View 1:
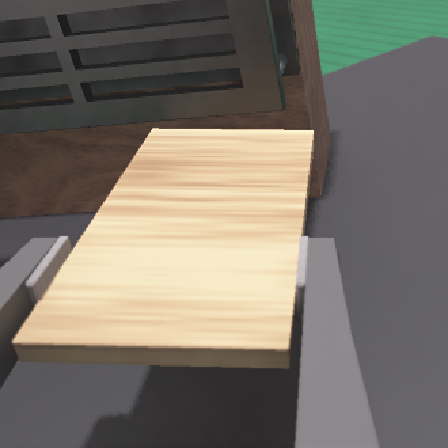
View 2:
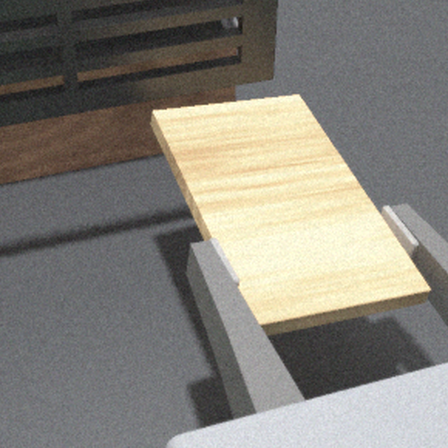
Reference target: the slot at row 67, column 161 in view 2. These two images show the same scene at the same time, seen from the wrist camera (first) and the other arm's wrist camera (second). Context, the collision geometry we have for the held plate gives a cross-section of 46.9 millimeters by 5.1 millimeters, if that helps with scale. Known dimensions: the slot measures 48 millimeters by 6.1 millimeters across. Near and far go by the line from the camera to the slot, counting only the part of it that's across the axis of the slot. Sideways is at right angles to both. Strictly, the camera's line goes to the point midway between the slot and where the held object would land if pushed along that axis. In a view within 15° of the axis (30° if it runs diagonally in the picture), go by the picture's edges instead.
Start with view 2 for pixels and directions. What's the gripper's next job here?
Tilt the held plate's rear end 3.9° to the near side, pivoting on its tip. Twist it 7.2° counterclockwise, as seen from its rear end. Move the held plate 11.6 mm left and 22.4 mm to the near side. Then guide it straight in.
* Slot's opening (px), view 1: (160, 85)
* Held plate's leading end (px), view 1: (233, 136)
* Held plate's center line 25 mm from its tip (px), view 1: (216, 183)
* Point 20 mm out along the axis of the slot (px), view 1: (133, 112)
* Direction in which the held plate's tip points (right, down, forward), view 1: [0.03, -0.50, 0.87]
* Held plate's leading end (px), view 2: (226, 108)
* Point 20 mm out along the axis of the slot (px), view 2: (180, 108)
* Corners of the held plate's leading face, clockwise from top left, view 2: (152, 110), (298, 94), (295, 107), (150, 124)
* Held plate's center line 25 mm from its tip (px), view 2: (257, 163)
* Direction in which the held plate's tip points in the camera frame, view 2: [-0.33, -0.61, 0.72]
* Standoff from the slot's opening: 2.4 mm
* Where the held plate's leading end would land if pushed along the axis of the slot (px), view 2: (223, 104)
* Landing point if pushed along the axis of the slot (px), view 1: (235, 133)
